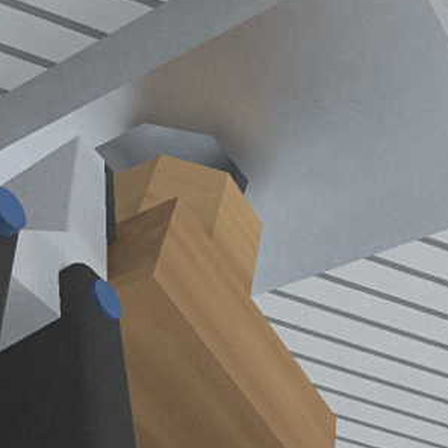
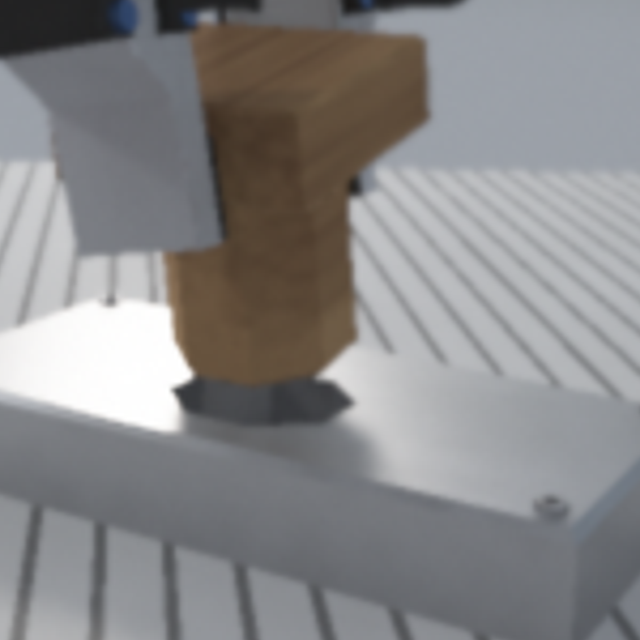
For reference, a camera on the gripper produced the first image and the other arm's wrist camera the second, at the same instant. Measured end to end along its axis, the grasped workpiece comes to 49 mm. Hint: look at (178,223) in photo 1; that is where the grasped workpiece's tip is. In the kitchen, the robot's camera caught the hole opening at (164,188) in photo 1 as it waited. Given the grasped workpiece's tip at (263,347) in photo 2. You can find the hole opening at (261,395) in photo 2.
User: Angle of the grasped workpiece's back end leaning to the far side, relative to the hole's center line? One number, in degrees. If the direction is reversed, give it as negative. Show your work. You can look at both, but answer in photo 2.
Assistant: If it were straight, the grasped workpiece would be seen about 74° from end-on
It's seen about 64° from end-on
Its back end leans 74 - 64 = 10° to the near side, so its tip points to the far side
Answer: -10
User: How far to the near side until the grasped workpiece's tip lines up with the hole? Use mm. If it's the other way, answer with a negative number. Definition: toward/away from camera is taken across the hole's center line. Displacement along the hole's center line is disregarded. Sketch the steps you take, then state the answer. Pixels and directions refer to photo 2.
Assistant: Photo 2: tip at (263,347), hole at (261,395)
Photo 1: tip at (178,223), hole at (164,188)
Let g be the gap along the axis, d the offset away from photo 2's camera, and s the offset to the right in photo 2
s ≈ 0.2 mm
In photo 2 it looks 7.8 mm out along the axis: 0.95 g + 0.31 d = 7.8
In photo 1 it looks 3.4 mm across the axis (right is positive): 0.94 d - 0.35 s = 3.4
Solving: g = 7.0 mm, d = 3.7 mm
Answer: 3.7
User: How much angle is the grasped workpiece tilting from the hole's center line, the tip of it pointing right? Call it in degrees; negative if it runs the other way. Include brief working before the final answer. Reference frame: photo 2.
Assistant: Tip at (263,347)
30 mm back along its center line: (249,174)
If it were straight, that would be at (269,166)
The difference has a component of 19.7 px left
At about 6.27 px/mm, that's 19.7 / 6.27 = 3.1 mm
Its back end leans asin(3.1 / 30) = 6° that way, so its tip points right
Answer: 6
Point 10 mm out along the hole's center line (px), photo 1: (158,227)
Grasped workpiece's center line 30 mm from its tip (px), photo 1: (142,338)
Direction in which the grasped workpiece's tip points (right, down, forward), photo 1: [0.20, -0.58, 0.79]
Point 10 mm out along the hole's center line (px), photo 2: (262,335)
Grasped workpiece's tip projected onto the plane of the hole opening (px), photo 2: (262,388)
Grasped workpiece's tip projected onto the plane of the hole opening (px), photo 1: (181,197)
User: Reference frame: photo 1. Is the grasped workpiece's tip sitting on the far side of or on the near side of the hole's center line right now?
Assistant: Far side
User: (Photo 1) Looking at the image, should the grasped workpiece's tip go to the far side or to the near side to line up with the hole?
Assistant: Near side
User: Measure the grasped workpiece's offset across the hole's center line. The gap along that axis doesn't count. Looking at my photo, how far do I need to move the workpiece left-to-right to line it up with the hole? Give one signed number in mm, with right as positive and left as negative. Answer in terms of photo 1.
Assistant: -3.4 mm
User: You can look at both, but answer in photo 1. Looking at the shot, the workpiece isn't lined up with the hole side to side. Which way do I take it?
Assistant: Left
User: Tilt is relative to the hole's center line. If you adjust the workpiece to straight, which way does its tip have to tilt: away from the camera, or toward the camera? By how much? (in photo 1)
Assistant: Toward the camera, 9 degrees
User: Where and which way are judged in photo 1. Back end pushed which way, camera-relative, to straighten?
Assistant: Away from the camera.
